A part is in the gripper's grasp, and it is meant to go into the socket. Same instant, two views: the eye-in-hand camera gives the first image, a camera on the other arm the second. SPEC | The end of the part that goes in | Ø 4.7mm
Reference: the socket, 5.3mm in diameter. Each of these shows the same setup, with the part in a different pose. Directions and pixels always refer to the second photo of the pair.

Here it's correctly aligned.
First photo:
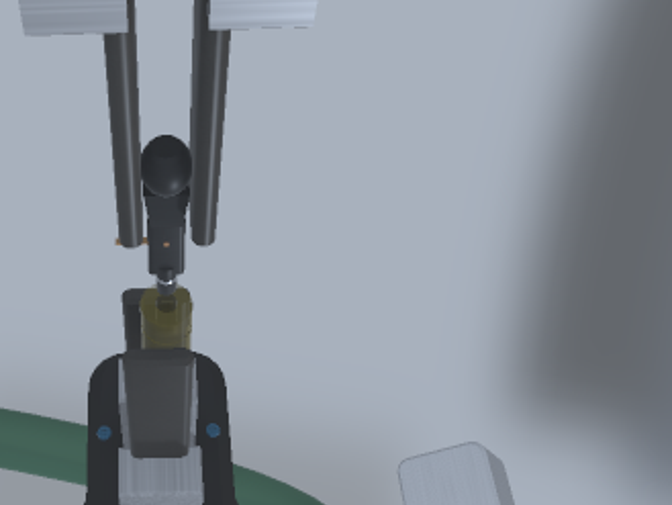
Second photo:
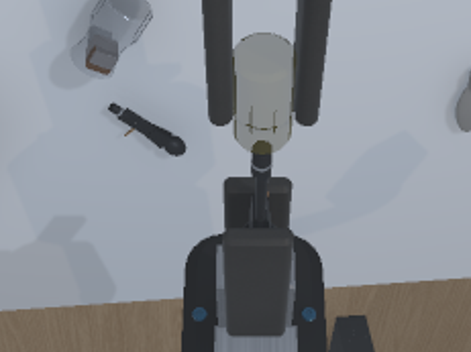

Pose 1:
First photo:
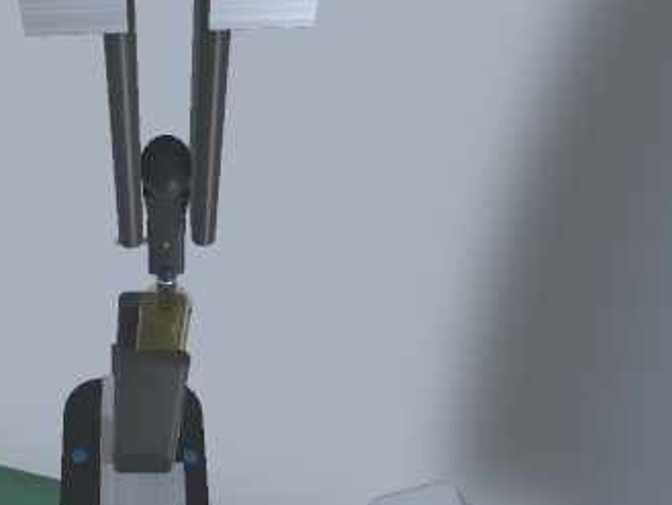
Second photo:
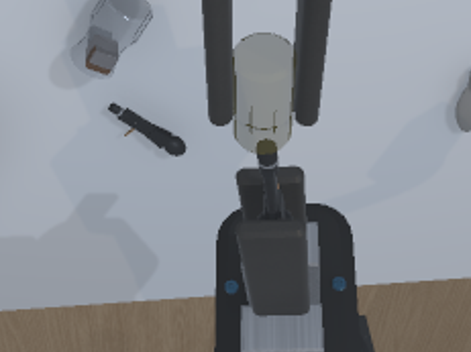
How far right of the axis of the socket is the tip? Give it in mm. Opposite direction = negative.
1.0
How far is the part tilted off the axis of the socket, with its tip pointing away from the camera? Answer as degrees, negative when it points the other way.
-4.4
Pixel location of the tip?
[266, 147]
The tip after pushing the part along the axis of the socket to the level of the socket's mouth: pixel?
[267, 128]
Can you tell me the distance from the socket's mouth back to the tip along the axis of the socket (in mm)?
7.4 mm

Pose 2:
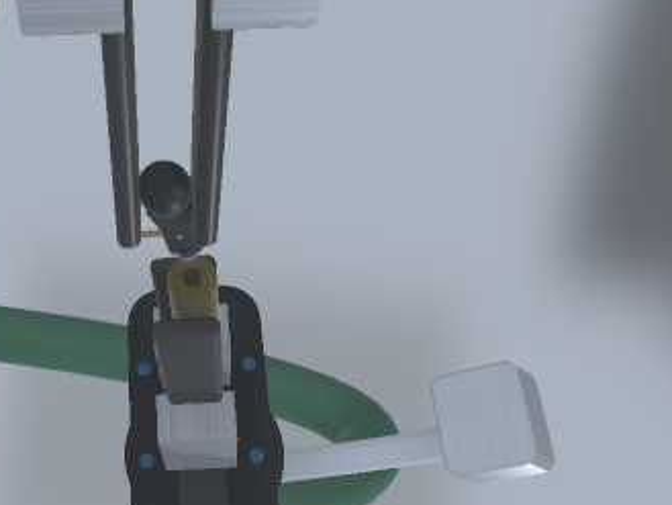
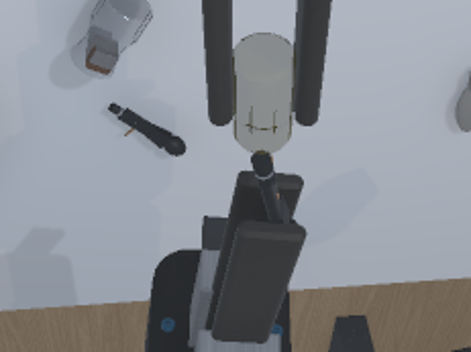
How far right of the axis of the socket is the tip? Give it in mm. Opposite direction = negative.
-0.2
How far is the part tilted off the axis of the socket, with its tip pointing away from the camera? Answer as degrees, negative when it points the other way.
-4.5
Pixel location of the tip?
[260, 158]
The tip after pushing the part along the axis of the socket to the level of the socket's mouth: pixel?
[261, 130]
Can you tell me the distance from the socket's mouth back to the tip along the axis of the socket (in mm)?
11.3 mm
